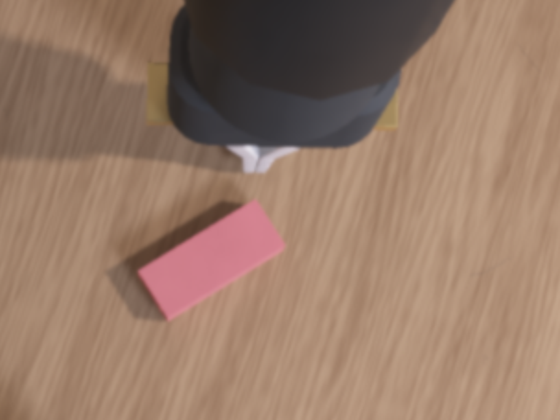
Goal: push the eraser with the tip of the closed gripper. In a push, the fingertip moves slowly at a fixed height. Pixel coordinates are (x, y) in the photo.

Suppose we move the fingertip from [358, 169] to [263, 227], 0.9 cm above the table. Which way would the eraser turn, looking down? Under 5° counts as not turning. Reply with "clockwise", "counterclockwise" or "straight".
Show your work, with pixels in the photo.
In the photo, it goes mostly left.
The center of mass is at [211, 260].
The push's line passes through the center of mass.
Pushing left, through the center of mass, slides it with almost no turn.
Answer: straight
